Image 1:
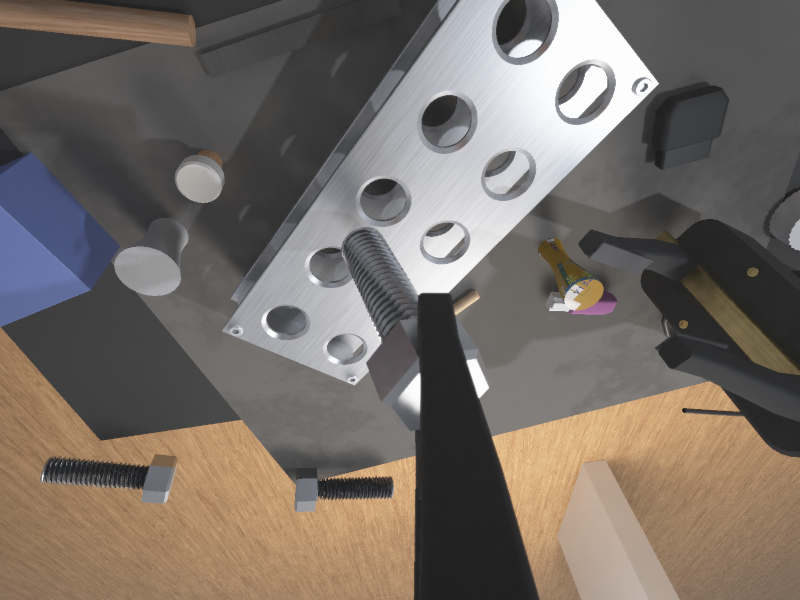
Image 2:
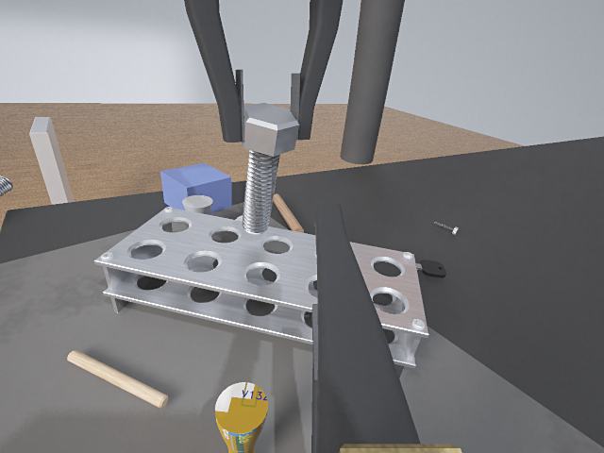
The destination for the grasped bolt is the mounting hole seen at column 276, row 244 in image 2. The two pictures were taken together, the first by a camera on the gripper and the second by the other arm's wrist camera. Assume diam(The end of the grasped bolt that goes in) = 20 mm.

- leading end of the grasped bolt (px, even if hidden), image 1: [362, 246]
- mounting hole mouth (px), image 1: [383, 202]
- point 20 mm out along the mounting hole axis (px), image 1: [388, 224]
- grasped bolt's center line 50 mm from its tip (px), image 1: [400, 317]
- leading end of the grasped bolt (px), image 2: [255, 226]
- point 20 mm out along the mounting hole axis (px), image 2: [278, 221]
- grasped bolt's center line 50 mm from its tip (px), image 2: [262, 169]
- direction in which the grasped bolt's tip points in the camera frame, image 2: [-0.19, 0.75, 0.63]
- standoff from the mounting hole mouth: 13 mm
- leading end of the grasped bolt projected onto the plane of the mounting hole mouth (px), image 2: [254, 240]
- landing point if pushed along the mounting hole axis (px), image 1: [361, 231]

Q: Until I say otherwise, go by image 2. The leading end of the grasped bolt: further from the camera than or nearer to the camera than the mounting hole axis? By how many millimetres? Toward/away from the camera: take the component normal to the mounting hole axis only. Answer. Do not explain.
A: further, 4 mm

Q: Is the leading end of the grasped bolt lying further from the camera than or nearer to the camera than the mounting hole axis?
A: further

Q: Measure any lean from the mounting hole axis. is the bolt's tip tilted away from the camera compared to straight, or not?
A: yes

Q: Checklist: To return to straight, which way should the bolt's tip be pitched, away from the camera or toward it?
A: The tip should be pitched 10.7° toward the camera.

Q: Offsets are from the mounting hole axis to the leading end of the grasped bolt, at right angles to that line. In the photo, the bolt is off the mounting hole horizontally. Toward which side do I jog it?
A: The right side

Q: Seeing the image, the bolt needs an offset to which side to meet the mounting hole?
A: The right
